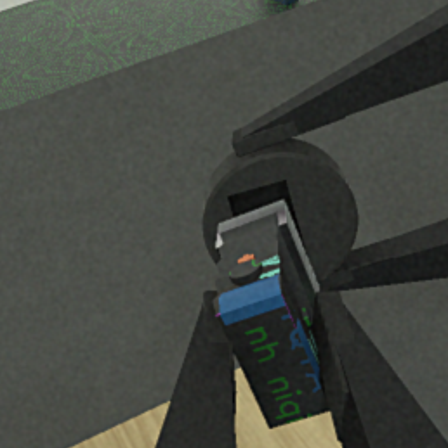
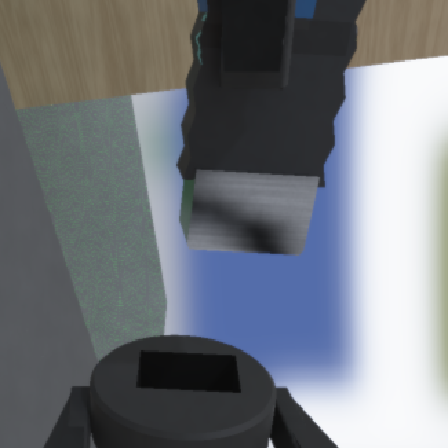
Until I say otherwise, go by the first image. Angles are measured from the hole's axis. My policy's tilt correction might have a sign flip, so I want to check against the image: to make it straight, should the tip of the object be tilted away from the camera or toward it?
The tip should be tilted toward the camera.
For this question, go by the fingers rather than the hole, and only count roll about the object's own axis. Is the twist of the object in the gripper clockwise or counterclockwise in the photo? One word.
counterclockwise
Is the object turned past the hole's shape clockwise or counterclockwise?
counterclockwise
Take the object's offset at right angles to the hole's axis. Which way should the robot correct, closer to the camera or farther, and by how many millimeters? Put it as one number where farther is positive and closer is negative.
+11 mm
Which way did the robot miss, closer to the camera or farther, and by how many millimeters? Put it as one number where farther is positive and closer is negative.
-11 mm
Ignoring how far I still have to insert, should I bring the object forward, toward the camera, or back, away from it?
I should bring it back.
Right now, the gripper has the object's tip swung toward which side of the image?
Right
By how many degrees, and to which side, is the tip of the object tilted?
2° to the right
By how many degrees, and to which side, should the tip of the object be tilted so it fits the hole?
2° to the left
